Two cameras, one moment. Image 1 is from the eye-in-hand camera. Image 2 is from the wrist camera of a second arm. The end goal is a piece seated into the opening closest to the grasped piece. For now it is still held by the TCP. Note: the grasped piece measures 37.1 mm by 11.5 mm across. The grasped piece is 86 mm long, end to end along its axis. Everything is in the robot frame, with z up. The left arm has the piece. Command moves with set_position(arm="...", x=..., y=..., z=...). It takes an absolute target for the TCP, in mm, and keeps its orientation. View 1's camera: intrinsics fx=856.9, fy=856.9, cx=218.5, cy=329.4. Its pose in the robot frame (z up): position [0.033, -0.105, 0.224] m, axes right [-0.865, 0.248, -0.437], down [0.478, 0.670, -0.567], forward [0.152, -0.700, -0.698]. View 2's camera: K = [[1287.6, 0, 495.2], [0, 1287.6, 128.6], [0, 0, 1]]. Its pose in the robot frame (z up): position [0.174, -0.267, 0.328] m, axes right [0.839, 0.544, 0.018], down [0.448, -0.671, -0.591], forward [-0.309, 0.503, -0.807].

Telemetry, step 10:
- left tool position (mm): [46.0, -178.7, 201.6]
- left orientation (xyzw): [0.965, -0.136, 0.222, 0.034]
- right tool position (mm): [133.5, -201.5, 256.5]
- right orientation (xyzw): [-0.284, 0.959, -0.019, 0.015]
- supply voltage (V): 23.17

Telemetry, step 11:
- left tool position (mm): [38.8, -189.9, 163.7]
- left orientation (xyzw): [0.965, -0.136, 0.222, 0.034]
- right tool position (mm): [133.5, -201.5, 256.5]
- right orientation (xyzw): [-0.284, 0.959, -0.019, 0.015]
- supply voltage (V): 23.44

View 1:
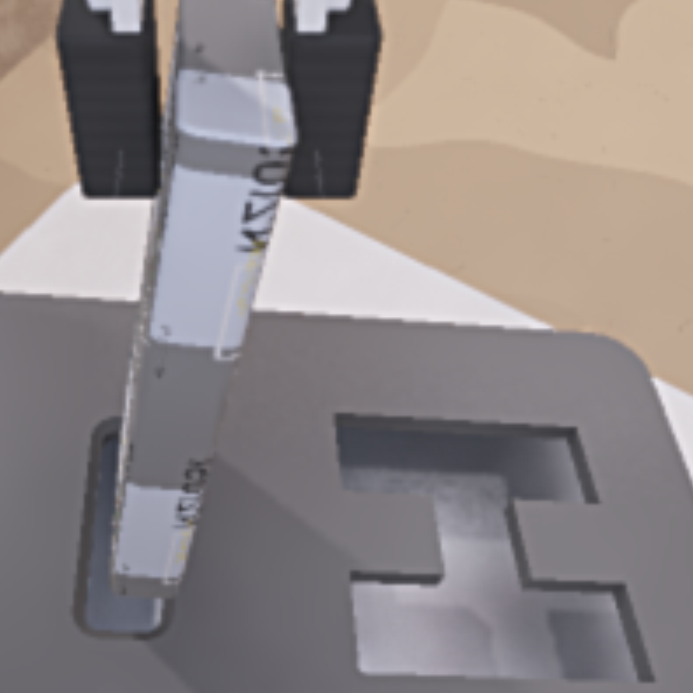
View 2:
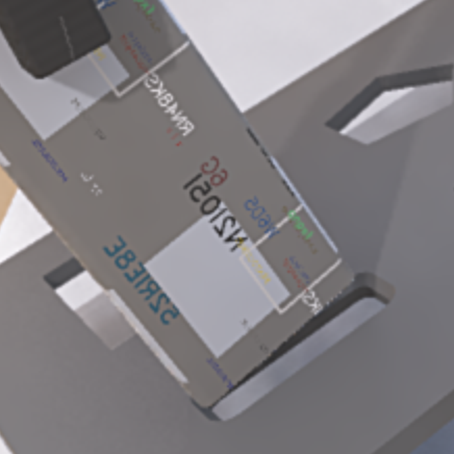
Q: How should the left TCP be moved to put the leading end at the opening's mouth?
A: set_position(arm="left", x=43.1, y=-188.9, z=163.2)
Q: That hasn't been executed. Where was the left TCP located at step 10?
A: [46.0, -178.7, 201.6]
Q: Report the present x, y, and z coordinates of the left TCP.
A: [38.8, -189.9, 163.7]
